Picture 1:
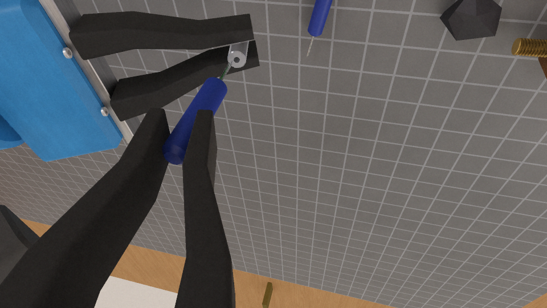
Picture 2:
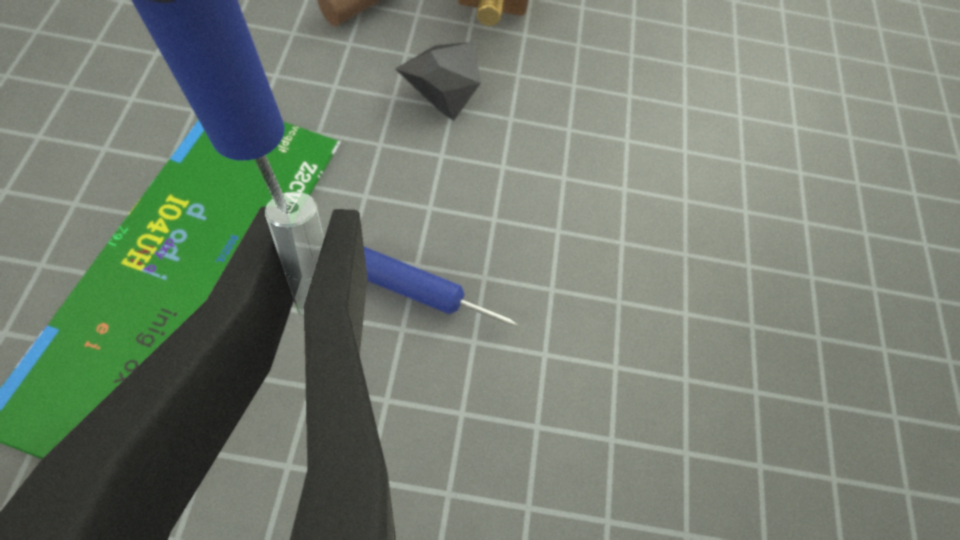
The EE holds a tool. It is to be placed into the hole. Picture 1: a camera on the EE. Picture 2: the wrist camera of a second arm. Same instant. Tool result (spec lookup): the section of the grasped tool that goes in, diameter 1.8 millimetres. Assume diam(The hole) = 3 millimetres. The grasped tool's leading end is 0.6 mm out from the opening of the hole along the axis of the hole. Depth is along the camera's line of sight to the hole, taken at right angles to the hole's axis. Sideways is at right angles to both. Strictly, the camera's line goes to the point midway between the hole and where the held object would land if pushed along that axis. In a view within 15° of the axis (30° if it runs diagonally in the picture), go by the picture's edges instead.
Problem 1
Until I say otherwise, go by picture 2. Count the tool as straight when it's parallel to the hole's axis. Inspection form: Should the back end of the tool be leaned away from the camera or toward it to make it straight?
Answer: The back end should be leaned 12° away from the camera.
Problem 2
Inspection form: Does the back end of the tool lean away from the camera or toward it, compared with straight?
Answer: The back end leans 12° toward the camera.
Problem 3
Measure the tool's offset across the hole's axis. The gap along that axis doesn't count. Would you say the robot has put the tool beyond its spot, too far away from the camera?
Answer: No
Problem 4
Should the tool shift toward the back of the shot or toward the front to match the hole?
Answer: Toward the back
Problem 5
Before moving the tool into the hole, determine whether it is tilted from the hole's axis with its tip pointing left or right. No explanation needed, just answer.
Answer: right
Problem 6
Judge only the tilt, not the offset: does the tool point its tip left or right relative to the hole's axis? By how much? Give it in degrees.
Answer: 5 degrees right
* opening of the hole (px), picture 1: (236, 59)
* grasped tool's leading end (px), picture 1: (232, 60)
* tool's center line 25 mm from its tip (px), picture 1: (213, 91)
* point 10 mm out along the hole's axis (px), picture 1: (234, 70)
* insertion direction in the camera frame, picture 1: [0.01, -0.70, 0.71]
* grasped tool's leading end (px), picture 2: (285, 213)
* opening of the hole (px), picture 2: (290, 207)
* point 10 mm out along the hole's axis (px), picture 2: (278, 164)
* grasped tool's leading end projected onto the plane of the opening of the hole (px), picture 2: (286, 215)
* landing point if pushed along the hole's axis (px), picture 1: (232, 60)
